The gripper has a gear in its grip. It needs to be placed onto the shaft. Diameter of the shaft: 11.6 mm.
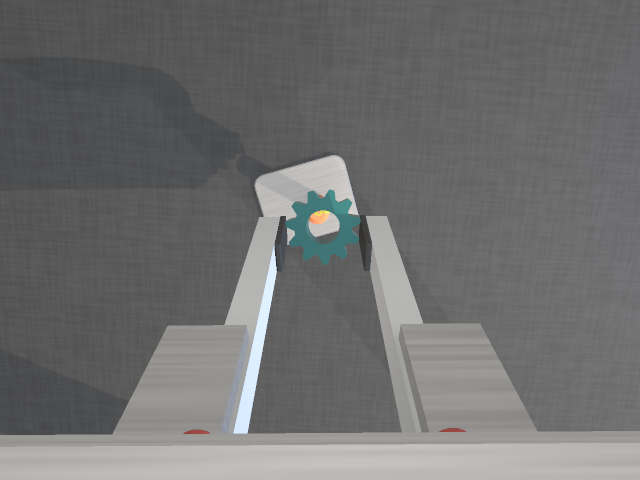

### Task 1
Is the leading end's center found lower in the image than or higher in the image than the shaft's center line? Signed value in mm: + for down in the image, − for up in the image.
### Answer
2
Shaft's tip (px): [317, 212]
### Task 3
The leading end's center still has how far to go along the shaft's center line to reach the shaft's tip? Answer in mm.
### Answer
Hard to tell from nearly end-on: roughly 15 to 32 mm. A look from the side would settle it.
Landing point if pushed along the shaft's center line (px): [323, 217]
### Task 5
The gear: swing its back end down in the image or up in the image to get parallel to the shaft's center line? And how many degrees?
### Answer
Down, 2 degrees
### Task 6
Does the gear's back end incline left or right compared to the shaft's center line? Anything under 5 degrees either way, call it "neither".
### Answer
neither
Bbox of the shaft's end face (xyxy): [309, 204, 325, 220]
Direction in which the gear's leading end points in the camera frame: [0.04, -0.14, 0.99]
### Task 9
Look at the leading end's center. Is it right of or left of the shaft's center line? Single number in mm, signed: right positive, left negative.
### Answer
3
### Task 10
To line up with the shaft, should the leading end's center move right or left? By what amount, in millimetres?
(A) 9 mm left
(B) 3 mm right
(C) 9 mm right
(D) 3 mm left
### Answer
D
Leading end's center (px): [324, 224]
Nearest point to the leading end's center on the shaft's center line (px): [317, 218]
